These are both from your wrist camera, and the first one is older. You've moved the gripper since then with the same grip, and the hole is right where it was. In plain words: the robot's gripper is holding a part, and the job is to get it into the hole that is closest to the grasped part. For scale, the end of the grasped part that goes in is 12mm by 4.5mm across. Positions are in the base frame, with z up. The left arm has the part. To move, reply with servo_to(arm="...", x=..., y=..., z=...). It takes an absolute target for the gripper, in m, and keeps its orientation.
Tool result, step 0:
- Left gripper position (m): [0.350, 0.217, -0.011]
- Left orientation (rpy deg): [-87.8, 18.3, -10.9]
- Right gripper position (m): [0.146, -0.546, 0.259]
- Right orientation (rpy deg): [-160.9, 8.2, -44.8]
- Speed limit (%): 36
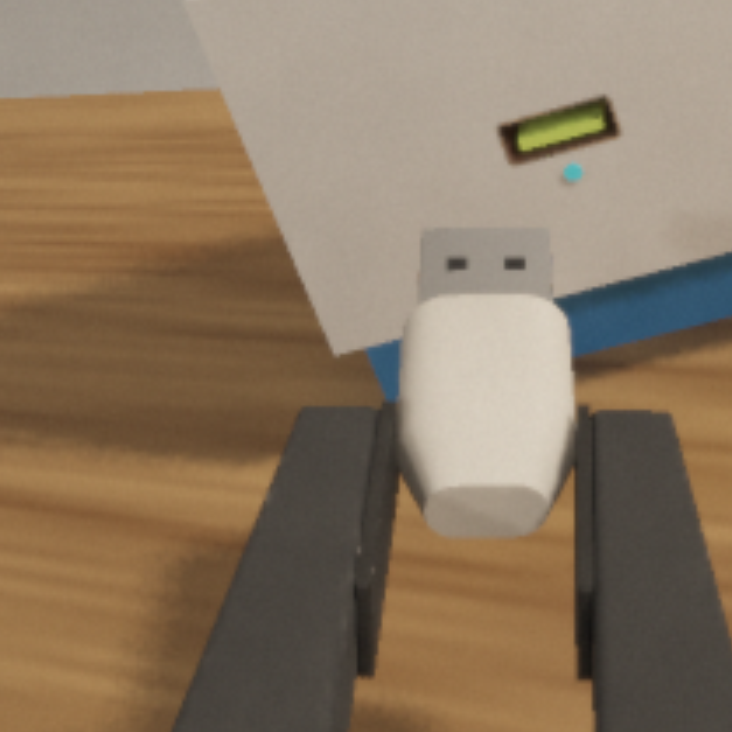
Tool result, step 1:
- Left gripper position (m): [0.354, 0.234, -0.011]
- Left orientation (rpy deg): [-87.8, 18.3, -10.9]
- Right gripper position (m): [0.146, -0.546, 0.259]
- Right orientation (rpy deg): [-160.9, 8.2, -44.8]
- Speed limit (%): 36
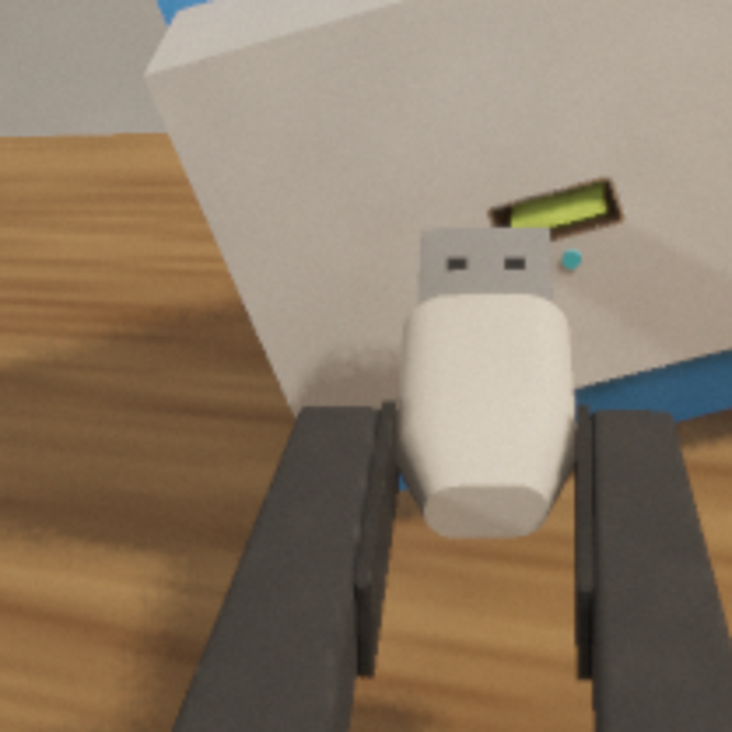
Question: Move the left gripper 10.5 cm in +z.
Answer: servo_to(arm="left", x=0.354, y=0.234, z=0.094)
